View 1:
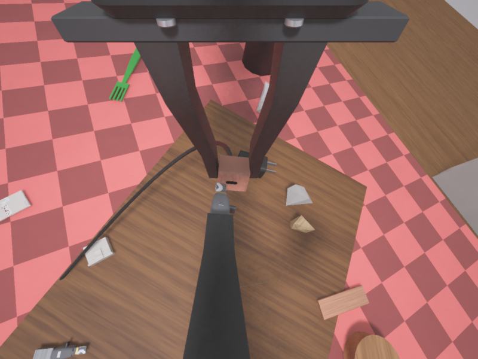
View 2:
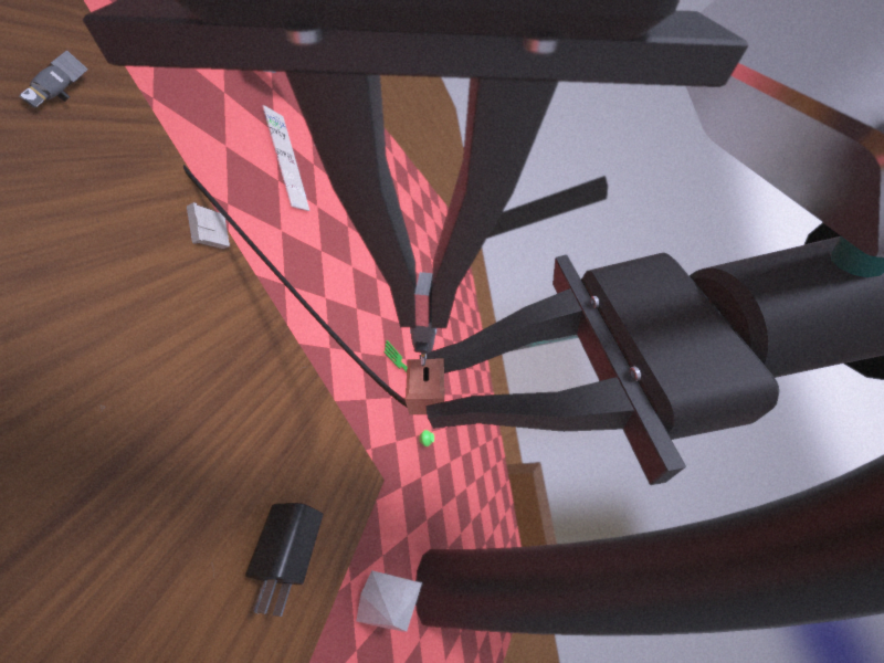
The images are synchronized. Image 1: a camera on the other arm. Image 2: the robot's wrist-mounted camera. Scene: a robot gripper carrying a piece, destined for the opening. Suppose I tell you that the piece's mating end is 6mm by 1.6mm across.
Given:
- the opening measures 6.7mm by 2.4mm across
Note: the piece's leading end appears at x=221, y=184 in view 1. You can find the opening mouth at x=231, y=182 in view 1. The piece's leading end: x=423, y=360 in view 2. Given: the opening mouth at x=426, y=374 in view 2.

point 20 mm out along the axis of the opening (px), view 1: x=231, y=211
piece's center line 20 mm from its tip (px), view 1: x=219, y=211
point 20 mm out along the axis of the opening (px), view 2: x=422, y=344
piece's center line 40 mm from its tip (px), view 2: x=423, y=289
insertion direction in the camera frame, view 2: [0.04, 0.59, 0.81]
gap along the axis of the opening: 1 mm
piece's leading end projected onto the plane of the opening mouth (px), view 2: x=423, y=361
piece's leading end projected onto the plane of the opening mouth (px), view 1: x=221, y=183

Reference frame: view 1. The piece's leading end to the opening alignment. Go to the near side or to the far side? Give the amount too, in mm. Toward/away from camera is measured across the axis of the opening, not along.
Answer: 0 mm

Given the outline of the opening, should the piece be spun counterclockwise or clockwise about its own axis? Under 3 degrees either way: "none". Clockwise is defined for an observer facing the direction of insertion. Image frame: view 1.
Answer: counterclockwise

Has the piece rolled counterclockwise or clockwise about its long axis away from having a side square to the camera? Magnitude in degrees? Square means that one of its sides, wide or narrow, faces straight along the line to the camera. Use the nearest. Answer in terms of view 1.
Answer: Hard to tell from this view: probably between 16 degrees clockwise and 16 degrees counterclockwise. A closer look or another angle would help.

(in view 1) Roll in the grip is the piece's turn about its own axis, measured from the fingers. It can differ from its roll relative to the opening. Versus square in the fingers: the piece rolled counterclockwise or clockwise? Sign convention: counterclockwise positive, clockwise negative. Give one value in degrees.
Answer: -7

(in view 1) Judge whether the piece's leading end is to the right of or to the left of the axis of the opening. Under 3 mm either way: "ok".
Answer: left

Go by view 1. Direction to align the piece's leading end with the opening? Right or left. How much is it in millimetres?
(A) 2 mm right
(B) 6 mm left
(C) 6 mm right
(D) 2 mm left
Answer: C

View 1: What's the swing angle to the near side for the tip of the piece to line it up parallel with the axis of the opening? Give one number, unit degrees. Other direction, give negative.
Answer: 4

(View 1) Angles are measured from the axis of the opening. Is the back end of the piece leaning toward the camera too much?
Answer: Yes
